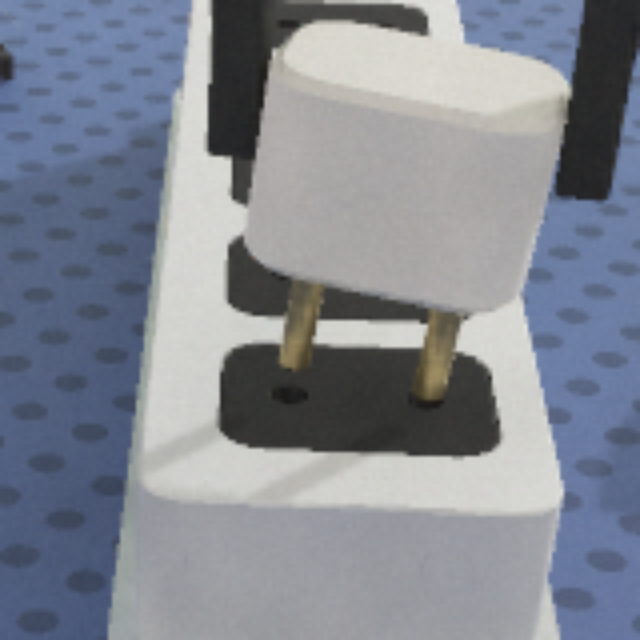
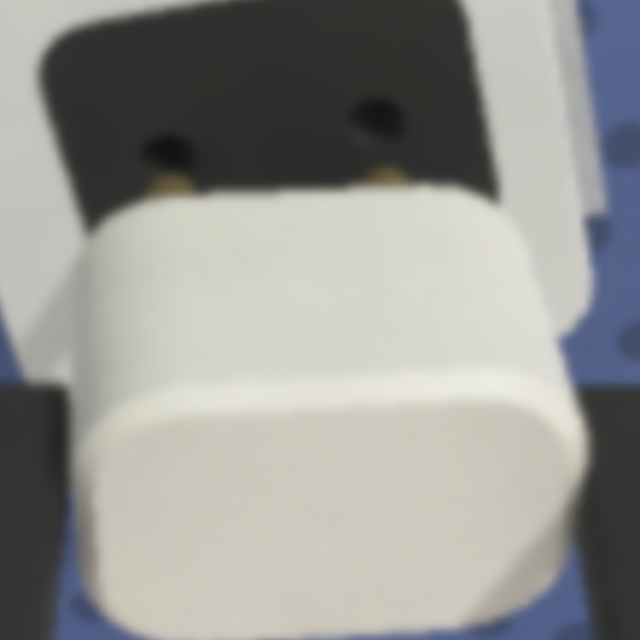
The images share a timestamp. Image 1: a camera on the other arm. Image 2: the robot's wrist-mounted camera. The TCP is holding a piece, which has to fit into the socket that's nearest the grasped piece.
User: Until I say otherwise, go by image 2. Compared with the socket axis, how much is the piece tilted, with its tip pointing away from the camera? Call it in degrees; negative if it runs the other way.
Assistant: +1
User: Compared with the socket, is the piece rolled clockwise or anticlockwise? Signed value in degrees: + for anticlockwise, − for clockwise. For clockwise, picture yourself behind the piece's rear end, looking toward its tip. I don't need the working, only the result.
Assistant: -13
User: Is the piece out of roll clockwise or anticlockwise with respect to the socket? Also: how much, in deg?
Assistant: 13 deg clockwise
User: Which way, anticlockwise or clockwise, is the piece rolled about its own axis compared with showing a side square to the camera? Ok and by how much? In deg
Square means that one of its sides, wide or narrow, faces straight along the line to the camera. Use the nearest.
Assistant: 8 deg clockwise
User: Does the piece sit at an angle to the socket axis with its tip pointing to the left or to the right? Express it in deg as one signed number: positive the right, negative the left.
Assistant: -5
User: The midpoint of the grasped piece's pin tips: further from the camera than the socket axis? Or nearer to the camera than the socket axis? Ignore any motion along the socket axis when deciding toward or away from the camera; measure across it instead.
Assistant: Further
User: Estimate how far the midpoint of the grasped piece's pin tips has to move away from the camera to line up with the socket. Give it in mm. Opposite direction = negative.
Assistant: -2.5
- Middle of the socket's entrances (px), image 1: x=357, y=397
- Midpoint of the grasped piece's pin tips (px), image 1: x=360, y=380
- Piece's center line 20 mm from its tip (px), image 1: x=387, y=244
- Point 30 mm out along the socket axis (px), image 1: x=378, y=191
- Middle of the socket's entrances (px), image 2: x=272, y=141
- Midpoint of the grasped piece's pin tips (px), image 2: x=278, y=189
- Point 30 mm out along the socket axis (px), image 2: x=272, y=355
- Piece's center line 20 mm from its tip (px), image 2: x=300, y=328
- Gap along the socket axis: 4.0 mm
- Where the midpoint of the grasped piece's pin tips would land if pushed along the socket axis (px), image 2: x=278, y=164
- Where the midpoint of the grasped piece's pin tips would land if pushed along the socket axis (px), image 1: x=357, y=405
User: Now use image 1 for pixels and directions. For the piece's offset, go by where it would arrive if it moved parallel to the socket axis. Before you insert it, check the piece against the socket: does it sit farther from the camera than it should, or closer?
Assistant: Closer
